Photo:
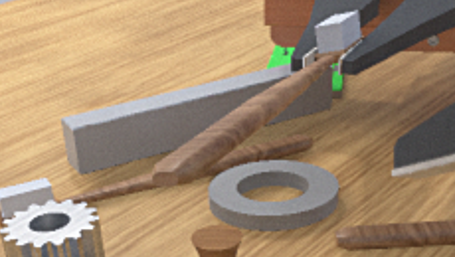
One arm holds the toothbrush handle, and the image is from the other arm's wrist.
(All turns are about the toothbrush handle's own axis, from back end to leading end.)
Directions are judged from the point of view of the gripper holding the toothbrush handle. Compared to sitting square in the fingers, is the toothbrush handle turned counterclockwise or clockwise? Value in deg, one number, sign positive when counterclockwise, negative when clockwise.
-11
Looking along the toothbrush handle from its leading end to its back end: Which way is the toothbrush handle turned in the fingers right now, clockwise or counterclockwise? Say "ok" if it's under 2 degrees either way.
Counterclockwise
